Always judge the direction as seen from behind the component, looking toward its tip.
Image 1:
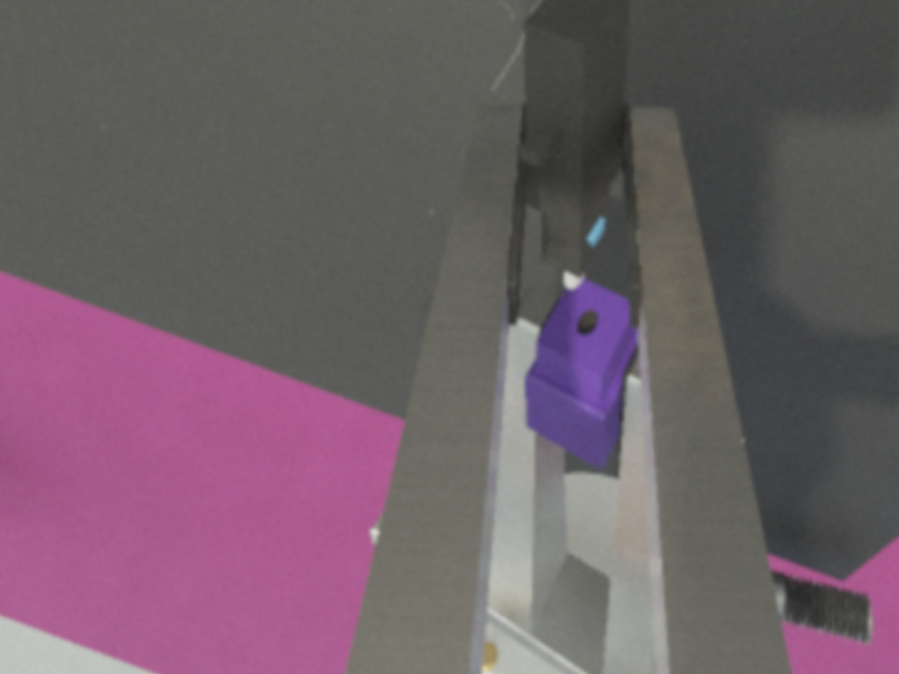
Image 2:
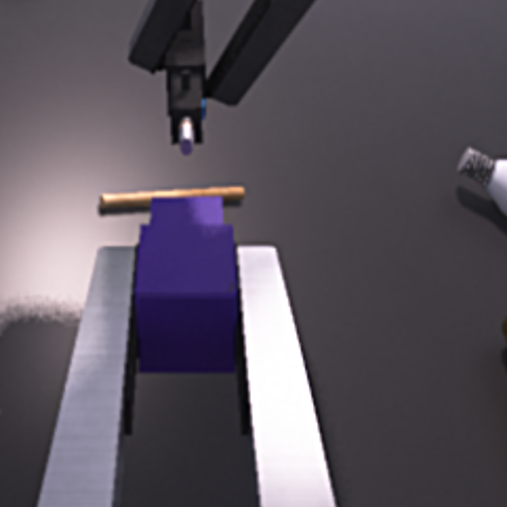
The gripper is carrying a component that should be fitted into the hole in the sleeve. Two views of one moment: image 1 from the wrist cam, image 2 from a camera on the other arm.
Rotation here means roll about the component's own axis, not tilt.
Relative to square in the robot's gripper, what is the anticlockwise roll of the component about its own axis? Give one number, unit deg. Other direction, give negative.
-28

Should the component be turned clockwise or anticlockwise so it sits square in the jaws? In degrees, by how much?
28° anticlockwise
